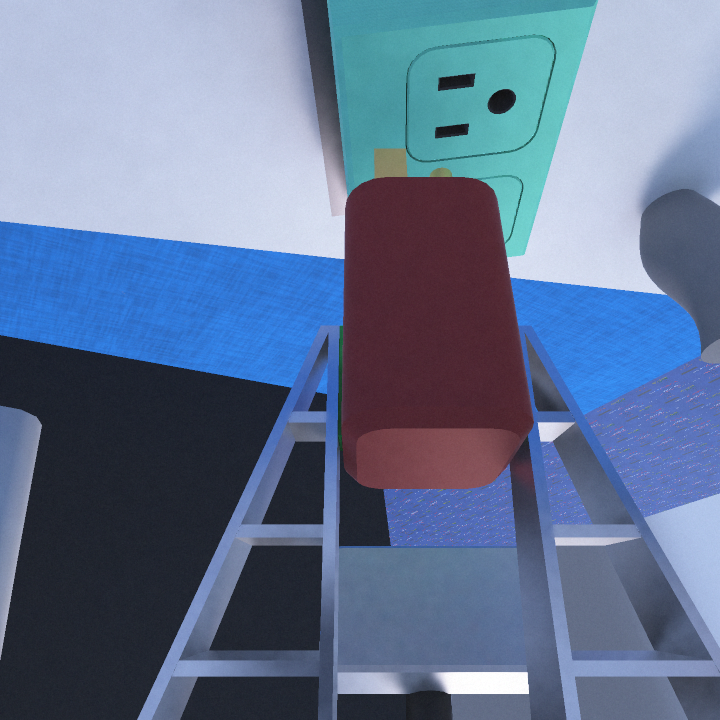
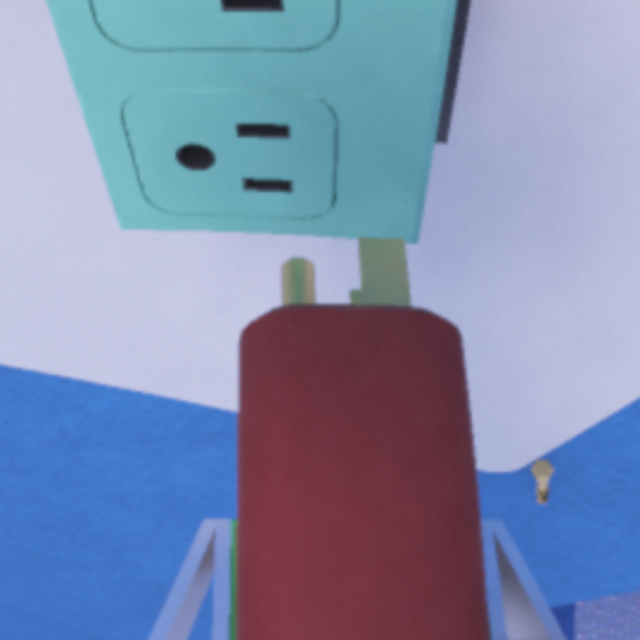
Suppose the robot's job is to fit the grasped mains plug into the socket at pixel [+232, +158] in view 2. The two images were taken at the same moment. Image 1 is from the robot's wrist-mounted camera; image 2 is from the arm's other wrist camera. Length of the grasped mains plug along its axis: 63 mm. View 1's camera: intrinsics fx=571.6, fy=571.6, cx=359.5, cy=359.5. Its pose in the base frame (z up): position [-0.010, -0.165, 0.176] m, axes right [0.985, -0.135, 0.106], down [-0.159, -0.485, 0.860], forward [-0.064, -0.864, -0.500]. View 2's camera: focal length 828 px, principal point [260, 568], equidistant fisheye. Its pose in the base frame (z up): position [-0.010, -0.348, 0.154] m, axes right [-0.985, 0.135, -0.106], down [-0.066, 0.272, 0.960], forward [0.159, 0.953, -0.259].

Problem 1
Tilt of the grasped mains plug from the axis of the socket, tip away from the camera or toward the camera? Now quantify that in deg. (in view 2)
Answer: Away, 1°
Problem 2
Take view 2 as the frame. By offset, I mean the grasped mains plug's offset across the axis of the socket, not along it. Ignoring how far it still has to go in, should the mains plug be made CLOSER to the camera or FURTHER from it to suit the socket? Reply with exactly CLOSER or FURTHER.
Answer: FURTHER
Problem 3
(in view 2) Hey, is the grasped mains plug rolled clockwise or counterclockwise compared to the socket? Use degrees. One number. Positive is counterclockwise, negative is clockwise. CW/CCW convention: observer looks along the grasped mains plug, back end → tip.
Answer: -3
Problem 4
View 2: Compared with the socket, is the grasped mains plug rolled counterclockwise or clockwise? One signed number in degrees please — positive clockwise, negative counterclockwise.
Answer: 3
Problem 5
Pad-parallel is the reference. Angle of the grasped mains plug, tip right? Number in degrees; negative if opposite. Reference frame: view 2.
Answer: 0
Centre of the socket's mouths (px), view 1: [476, 104]
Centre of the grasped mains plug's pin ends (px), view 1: [412, 174]
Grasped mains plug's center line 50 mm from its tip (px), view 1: [426, 385]
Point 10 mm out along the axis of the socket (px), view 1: [485, 133]
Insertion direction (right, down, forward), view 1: [-0.11, -0.86, 0.50]
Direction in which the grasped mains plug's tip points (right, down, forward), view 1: [0.00, -0.87, 0.50]
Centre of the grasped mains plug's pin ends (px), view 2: [339, 265]
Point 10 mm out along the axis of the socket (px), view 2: [224, 205]
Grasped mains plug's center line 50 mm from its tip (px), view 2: [354, 613]
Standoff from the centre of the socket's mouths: 20.1 mm
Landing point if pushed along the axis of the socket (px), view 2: [346, 164]
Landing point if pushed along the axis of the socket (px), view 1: [399, 113]
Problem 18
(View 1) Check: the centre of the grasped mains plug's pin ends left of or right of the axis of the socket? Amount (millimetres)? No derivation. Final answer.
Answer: Left, 17.0 mm
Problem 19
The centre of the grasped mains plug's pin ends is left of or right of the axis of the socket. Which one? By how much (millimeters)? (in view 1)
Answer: Left, 17.0 mm
